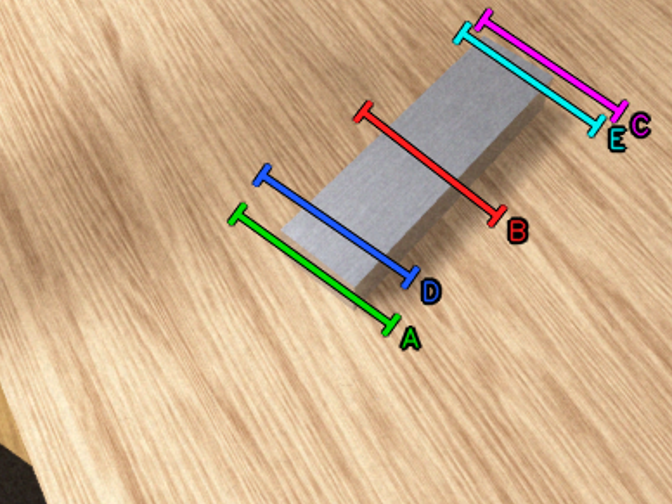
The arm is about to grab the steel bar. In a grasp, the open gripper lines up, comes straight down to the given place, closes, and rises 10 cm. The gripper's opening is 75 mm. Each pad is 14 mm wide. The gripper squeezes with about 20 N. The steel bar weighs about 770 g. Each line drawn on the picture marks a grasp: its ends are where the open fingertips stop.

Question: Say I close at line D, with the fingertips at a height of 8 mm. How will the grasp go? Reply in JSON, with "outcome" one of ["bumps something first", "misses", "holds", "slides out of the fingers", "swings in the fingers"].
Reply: {"outcome": "swings in the fingers"}
